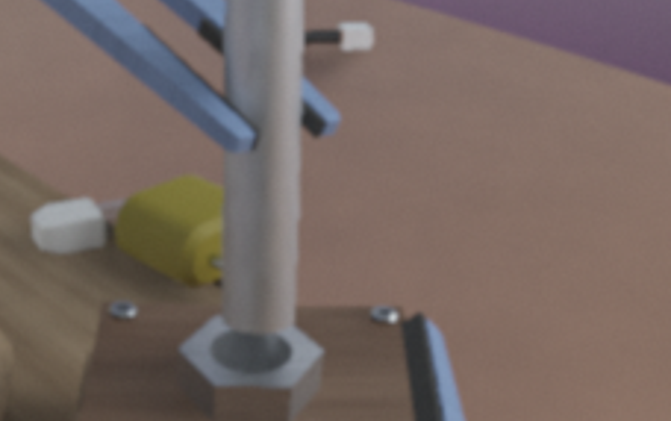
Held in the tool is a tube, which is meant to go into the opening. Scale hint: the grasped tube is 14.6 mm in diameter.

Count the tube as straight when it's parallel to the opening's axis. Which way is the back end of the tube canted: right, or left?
It's canted left.
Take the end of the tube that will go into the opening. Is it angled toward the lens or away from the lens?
Toward the lens
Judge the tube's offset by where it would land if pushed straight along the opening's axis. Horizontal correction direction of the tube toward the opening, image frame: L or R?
L
